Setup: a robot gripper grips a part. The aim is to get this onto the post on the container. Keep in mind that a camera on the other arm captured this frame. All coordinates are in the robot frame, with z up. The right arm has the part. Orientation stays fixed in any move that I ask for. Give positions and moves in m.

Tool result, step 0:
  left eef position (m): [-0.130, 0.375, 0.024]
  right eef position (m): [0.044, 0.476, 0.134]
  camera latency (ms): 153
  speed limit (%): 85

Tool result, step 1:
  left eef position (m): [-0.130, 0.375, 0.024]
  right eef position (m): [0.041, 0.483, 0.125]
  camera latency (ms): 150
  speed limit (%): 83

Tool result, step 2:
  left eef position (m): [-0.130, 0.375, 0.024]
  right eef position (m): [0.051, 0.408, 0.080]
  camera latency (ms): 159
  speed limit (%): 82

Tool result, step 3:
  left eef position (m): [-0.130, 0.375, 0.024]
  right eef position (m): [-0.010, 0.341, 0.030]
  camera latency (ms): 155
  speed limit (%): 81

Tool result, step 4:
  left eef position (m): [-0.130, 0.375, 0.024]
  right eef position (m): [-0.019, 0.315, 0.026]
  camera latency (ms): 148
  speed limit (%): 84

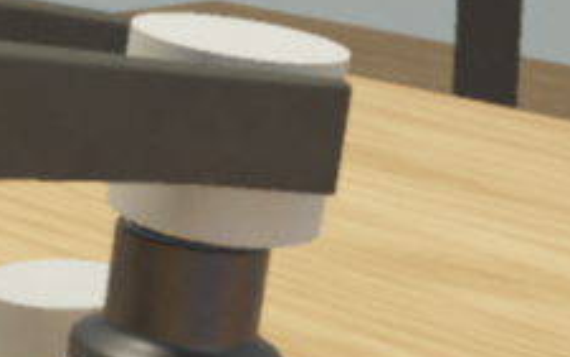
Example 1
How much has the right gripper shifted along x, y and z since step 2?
[-0.070, -0.093, -0.054]

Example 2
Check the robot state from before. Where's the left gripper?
[-0.130, 0.375, 0.024]

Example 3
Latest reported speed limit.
84%
